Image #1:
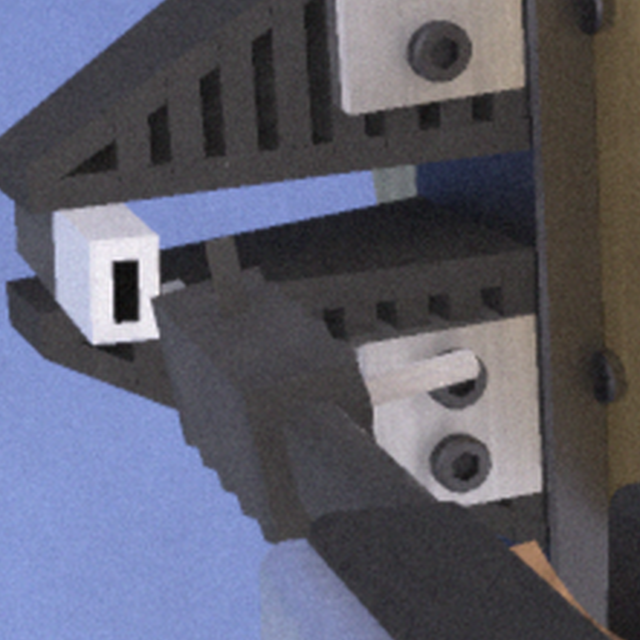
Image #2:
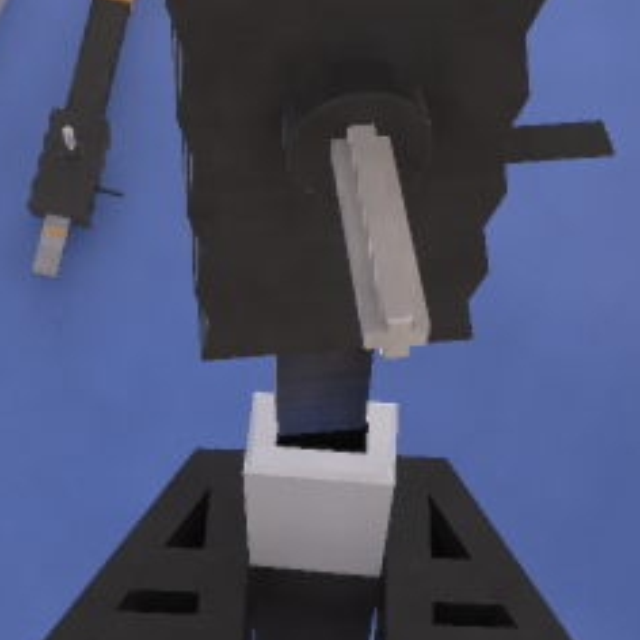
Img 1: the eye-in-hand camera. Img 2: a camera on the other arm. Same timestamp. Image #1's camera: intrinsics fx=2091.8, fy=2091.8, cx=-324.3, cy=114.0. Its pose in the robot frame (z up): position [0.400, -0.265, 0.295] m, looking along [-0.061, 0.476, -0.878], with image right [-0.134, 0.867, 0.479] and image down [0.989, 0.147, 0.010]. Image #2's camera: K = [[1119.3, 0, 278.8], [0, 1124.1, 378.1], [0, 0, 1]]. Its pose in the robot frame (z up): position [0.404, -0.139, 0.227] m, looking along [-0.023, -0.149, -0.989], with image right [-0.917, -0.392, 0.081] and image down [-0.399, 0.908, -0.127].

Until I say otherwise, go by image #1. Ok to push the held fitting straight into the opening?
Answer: No. Turn the held fitting 11° clockwise, as seen from its rear end. Shift the held fitting 2.5 mm left. Then slide it straight in.
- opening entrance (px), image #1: [126, 291]
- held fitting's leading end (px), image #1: [175, 309]
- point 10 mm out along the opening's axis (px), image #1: [160, 327]
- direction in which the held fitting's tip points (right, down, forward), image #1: [-0.05, -0.20, 0.98]
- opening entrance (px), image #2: [322, 434]
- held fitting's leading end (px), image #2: [319, 420]
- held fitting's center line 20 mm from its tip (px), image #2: [332, 154]
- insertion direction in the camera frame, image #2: [0.01, 0.56, 0.83]
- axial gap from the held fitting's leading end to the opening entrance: 5.6 mm
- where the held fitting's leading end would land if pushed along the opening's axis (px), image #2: [317, 470]
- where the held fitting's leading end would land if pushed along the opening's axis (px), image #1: [155, 289]
